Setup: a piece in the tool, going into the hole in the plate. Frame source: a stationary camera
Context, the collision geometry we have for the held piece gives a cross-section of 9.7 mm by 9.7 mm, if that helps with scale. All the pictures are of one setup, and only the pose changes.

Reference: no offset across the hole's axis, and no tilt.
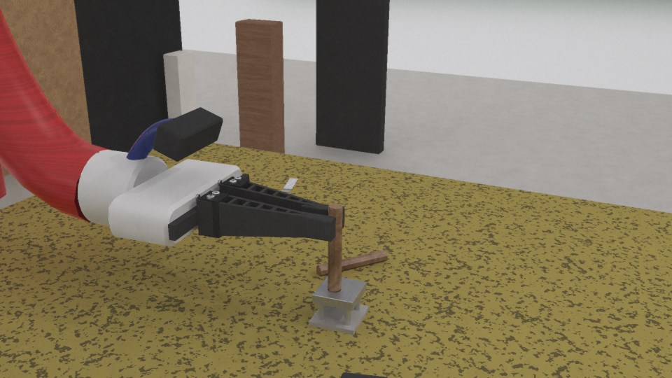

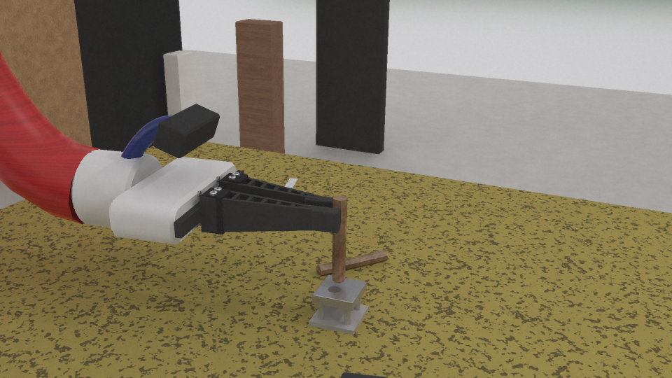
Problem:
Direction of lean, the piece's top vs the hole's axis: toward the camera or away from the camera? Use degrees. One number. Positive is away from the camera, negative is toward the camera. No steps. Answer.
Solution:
0

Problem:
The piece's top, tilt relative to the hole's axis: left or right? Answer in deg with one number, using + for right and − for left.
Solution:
0

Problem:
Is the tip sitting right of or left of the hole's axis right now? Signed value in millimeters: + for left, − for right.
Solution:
-3

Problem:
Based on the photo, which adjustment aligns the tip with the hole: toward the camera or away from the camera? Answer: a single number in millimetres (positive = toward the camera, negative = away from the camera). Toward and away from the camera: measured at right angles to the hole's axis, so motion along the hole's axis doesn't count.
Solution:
7

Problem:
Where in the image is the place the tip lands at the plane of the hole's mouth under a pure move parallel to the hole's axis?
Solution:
(338, 284)

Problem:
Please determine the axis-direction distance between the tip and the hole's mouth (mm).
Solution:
4

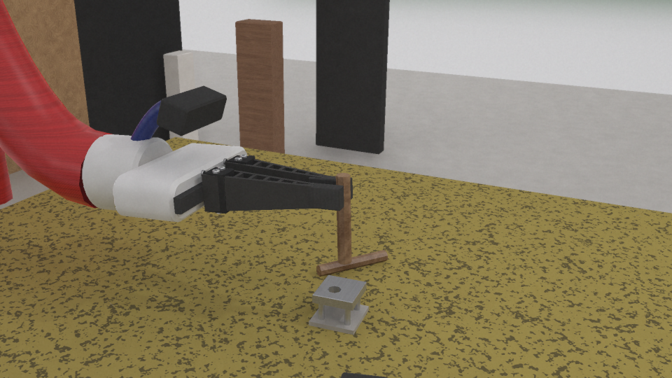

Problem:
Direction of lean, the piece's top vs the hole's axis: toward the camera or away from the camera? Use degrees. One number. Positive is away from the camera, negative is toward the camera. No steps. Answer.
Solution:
3

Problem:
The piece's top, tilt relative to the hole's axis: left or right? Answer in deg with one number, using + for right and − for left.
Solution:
-2

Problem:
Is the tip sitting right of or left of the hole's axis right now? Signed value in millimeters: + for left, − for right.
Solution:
-8

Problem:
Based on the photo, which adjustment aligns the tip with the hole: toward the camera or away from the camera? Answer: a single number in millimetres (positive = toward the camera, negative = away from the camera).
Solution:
-3

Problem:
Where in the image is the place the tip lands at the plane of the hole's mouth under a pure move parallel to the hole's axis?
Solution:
(344, 291)

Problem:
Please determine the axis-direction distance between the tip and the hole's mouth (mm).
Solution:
25

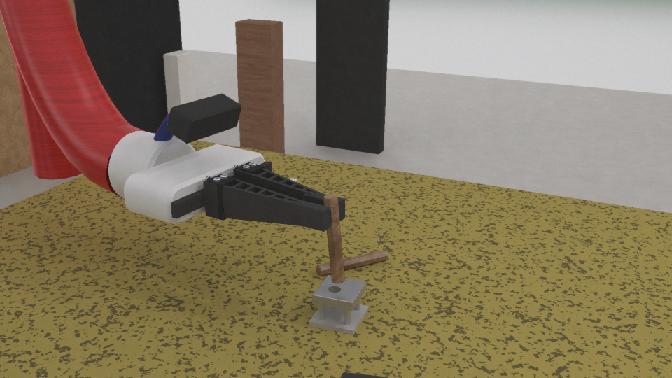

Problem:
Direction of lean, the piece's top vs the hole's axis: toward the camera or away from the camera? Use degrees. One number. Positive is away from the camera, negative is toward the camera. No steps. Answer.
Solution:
2

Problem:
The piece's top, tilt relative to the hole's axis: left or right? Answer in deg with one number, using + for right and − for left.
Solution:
-6

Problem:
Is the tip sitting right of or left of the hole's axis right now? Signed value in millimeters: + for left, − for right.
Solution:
-3

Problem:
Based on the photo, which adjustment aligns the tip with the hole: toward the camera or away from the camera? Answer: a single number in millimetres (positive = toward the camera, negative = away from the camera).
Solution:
-2

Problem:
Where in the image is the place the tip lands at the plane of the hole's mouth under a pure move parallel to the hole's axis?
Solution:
(338, 291)

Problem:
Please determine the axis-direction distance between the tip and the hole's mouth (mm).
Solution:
9

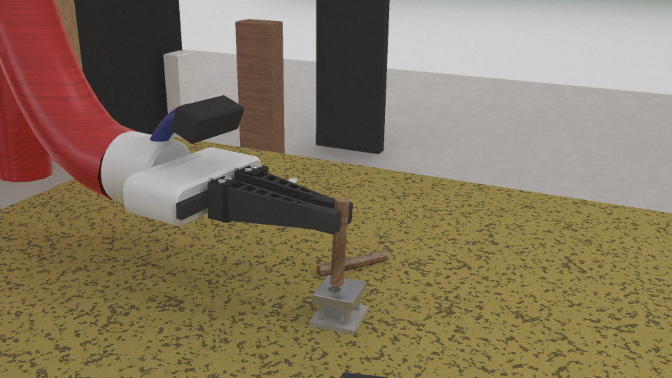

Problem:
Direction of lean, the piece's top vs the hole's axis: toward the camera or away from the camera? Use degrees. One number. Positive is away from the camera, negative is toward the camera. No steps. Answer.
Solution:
2

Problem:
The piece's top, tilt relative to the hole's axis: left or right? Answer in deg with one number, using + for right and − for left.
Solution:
2

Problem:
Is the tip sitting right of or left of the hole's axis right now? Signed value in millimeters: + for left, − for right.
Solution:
-2

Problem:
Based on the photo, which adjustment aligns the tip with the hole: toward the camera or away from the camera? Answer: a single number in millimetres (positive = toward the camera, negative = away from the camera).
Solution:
-2

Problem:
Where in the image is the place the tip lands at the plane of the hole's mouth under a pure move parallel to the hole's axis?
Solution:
(336, 290)

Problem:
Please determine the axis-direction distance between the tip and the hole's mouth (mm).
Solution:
6

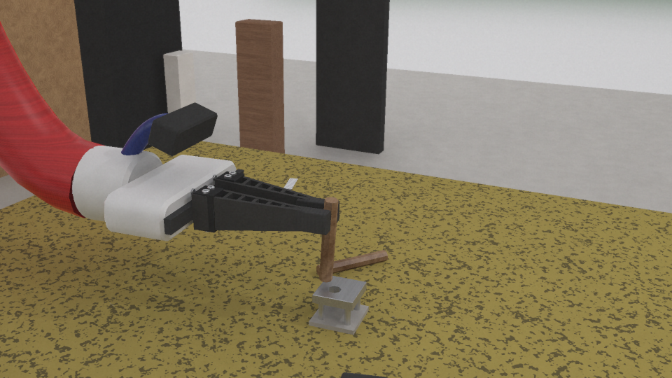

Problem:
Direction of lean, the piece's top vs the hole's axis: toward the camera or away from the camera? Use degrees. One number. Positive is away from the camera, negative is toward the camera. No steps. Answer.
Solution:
-4

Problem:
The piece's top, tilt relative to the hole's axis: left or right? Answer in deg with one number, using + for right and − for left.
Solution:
3

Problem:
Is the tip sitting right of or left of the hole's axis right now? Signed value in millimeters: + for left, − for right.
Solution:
7

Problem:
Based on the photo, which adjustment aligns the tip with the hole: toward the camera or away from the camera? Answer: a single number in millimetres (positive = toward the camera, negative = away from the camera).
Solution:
8

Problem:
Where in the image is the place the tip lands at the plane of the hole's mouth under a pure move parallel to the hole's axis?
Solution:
(325, 284)

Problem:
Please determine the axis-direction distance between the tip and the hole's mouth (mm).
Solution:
4

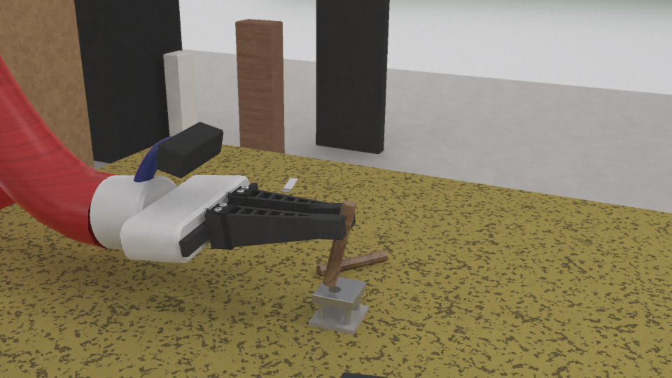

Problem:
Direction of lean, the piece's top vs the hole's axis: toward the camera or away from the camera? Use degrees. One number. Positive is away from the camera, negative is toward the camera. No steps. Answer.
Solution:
0

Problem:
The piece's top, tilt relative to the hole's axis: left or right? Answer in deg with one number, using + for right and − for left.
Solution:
12

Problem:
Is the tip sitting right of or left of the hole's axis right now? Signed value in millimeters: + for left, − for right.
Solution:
4

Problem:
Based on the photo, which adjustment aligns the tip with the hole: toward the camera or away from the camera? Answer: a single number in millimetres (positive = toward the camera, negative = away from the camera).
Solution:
-3

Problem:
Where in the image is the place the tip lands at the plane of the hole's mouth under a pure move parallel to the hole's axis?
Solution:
(329, 291)

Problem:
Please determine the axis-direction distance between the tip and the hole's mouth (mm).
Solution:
6

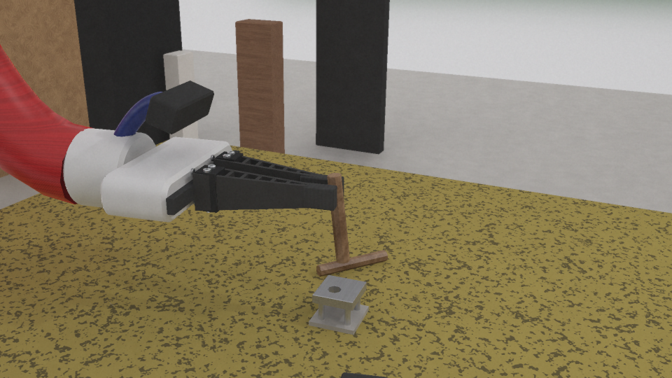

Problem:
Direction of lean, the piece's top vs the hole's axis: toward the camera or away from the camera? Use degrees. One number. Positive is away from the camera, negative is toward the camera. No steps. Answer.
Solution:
2

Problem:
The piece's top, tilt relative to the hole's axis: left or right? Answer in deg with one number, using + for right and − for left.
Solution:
-6

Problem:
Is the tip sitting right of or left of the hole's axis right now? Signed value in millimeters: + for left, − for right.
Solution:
-6

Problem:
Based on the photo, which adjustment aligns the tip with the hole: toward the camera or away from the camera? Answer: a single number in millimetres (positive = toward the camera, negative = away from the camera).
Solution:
0

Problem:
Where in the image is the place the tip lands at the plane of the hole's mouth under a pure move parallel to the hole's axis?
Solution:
(342, 289)

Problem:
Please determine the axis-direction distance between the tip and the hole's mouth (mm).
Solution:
24
